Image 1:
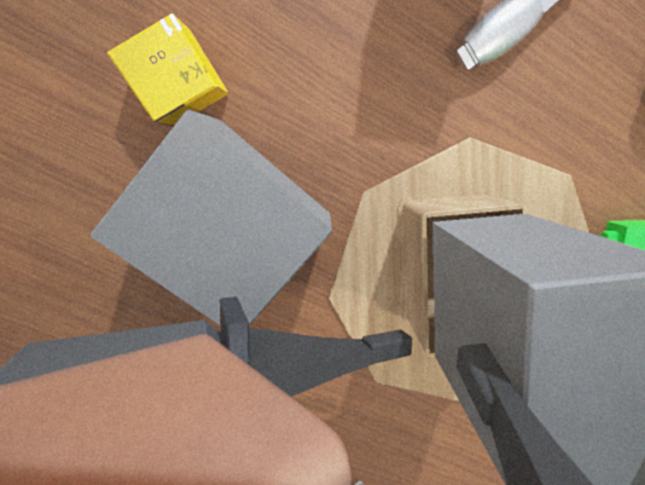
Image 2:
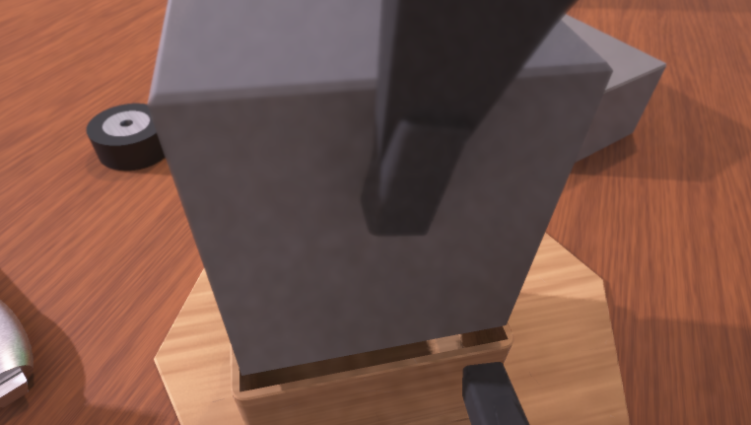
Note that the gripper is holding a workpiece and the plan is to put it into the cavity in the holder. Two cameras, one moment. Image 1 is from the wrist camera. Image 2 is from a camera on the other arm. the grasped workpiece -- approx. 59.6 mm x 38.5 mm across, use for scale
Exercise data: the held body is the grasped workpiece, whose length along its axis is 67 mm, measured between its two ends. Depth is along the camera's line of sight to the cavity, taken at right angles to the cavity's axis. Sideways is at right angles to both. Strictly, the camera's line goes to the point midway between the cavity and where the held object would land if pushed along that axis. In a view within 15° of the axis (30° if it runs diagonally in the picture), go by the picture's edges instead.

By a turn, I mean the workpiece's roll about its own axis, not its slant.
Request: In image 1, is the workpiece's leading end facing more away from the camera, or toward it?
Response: away
